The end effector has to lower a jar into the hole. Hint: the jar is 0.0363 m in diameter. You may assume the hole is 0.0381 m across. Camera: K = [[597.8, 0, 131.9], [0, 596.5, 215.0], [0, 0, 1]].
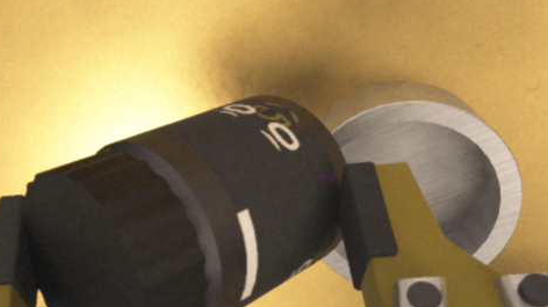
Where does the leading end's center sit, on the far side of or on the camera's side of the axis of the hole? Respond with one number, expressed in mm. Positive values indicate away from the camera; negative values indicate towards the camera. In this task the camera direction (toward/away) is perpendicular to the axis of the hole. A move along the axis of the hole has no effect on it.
-12

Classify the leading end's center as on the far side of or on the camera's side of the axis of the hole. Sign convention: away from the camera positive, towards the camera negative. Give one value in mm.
-12

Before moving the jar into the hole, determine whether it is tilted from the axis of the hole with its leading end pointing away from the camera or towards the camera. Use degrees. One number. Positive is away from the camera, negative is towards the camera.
-2

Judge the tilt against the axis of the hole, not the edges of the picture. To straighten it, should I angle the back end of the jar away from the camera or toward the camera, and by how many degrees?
Toward the camera, 2 degrees
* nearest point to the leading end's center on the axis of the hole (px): (413, 234)
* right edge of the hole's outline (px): (500, 201)
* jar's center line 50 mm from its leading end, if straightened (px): (244, 288)
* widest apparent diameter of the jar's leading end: 156 px
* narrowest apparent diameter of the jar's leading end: 119 px
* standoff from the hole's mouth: 19 mm
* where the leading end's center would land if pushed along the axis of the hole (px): (286, 156)
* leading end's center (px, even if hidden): (279, 179)
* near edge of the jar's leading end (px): (273, 102)

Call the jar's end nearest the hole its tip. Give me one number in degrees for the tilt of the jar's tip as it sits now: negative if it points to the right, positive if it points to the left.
-33°

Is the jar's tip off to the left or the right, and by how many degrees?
The right, 33°
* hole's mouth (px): (404, 203)
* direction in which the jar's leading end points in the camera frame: [0.77, -0.33, 0.55]
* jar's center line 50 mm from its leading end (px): (83, 270)
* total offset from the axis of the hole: 28 mm
